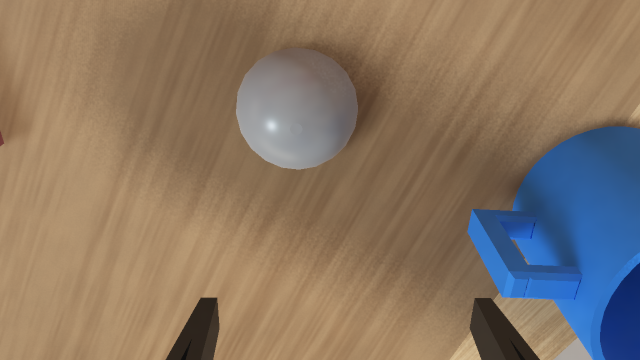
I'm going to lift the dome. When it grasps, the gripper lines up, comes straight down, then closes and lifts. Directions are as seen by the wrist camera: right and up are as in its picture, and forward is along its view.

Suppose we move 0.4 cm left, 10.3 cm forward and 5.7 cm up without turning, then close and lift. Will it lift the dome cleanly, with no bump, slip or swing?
No.

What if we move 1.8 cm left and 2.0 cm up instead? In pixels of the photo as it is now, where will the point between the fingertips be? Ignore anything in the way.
(268, 228)

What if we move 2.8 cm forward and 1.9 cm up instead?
(341, 223)

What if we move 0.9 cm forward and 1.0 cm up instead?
(344, 265)

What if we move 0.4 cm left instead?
(329, 313)

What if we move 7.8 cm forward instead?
(336, 262)

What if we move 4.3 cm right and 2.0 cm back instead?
(566, 337)
